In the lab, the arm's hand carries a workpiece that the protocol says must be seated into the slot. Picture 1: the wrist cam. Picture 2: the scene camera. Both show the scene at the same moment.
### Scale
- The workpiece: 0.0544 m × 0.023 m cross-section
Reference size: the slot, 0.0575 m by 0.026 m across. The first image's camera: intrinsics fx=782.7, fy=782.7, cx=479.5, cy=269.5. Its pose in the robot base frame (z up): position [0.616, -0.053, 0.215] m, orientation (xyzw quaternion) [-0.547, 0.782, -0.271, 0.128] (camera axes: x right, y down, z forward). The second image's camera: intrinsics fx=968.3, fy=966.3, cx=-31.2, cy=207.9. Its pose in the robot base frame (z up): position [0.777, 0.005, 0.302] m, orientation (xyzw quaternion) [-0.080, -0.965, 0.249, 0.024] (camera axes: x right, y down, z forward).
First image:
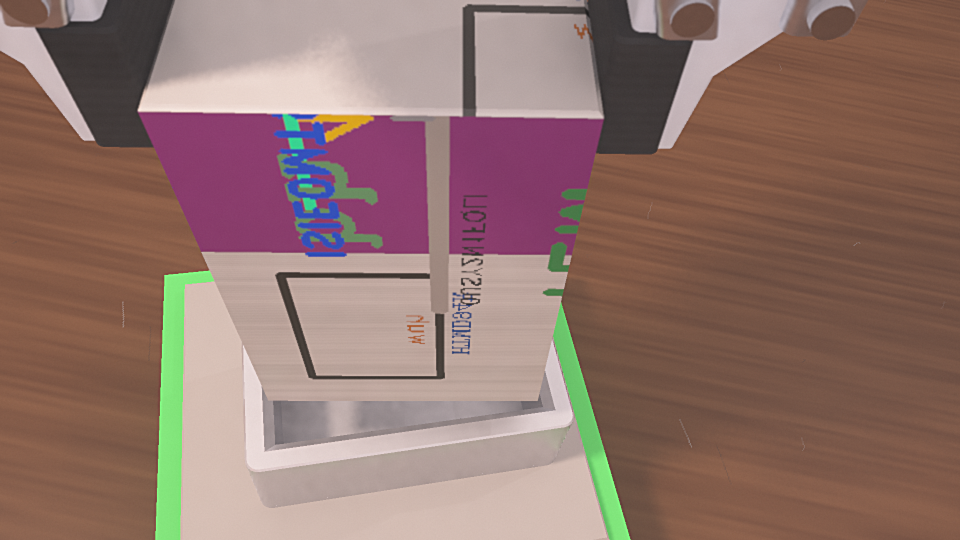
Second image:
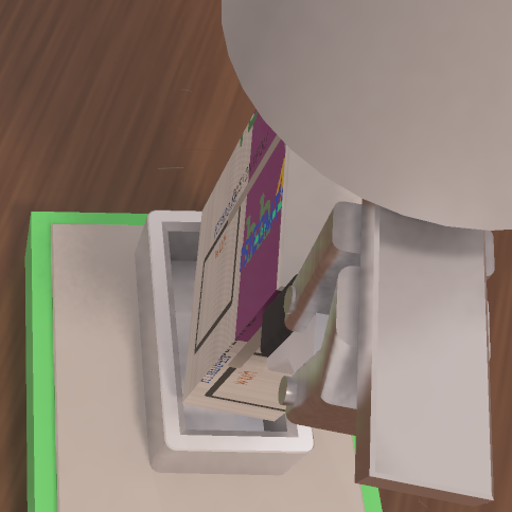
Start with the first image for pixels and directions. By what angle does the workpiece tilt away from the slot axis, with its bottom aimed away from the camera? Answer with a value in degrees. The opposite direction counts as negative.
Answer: 1

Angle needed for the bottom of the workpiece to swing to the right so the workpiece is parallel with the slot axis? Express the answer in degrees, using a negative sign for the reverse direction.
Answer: -3

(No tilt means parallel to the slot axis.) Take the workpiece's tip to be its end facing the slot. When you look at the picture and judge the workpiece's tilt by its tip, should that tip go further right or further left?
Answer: The tip should go further left.

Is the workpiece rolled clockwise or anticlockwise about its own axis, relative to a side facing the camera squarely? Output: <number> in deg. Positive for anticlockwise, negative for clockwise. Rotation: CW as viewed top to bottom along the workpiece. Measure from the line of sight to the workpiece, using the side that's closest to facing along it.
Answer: -7

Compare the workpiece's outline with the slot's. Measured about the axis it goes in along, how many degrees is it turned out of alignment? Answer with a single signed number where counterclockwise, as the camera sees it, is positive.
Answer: -10 degrees

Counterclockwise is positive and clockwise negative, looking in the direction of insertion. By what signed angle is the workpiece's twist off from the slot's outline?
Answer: -10°
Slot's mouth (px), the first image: (405, 366)
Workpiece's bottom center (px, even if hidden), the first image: (406, 351)
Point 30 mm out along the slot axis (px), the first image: (408, 293)
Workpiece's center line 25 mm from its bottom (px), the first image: (400, 288)
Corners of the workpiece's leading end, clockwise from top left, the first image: (285, 307), (528, 308), (534, 399), (272, 399)
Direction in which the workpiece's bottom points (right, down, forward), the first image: [-0.04, 0.56, 0.83]
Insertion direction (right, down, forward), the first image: [-0.10, 0.56, 0.82]
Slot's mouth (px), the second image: (226, 323)
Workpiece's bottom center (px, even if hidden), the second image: (235, 311)
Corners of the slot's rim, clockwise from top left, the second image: (169, 227), (261, 229), (289, 429), (187, 427)
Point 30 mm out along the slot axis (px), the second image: (255, 276)
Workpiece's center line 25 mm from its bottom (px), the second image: (262, 276)
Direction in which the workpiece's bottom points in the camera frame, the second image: [-0.01, 0.43, 0.90]
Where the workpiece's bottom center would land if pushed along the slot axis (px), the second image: (228, 323)
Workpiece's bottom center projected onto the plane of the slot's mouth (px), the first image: (405, 369)

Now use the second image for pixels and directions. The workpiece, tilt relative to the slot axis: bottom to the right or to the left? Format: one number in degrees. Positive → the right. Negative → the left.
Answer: 0
